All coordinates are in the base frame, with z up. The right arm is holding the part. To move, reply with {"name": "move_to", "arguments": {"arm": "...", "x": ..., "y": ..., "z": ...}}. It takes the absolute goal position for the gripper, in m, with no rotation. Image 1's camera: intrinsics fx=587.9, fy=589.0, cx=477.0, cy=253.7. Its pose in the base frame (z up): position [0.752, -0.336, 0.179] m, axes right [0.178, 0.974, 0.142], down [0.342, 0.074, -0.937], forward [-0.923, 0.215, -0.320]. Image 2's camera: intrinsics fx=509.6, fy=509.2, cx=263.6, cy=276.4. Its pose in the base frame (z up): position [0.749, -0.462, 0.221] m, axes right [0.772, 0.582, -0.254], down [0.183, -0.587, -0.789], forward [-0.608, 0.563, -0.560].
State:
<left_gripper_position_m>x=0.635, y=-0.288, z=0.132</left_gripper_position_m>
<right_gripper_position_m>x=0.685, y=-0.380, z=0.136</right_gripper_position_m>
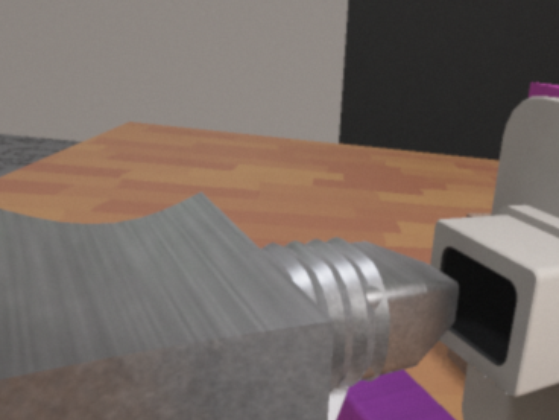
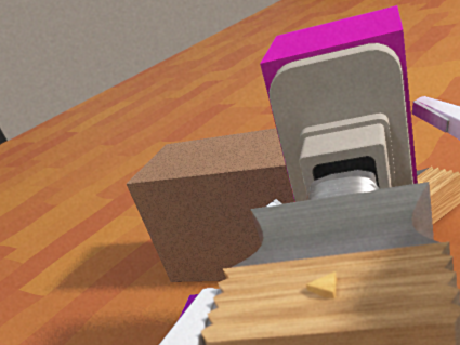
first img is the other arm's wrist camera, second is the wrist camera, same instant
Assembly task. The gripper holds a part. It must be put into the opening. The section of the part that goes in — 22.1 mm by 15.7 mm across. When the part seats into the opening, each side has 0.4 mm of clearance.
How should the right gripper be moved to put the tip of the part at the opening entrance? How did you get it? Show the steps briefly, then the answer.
Now at x=0.685, y=-0.380, z=0.136
Move by x=-0.005, y=0.008, z=-0.004
x: 0.685 - 0.005 = 0.680
y: -0.380 + 0.008 = -0.372
z: 0.136 - 0.004 = 0.132
Final answer: {"name": "move_to", "arguments": {"arm": "right", "x": 0.680, "y": -0.372, "z": 0.132}}
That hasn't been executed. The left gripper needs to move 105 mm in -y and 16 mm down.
{"name": "move_to", "arguments": {"arm": "left", "x": 0.635, "y": -0.393, "z": 0.116}}
